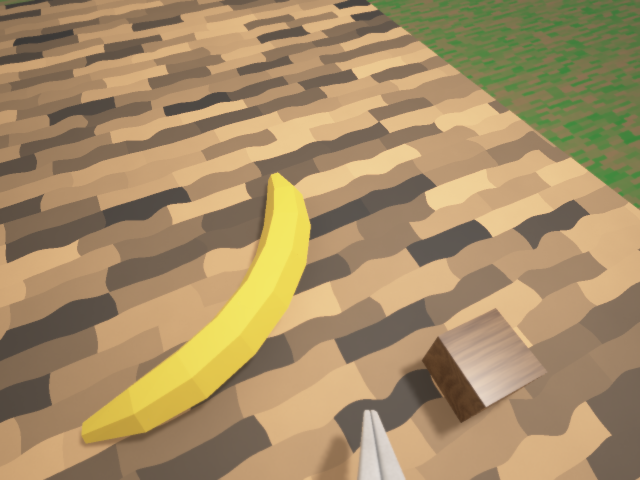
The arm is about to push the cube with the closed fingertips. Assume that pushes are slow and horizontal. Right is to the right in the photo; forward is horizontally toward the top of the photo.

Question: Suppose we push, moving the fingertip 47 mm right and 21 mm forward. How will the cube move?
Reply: It slides along with almost no turn.
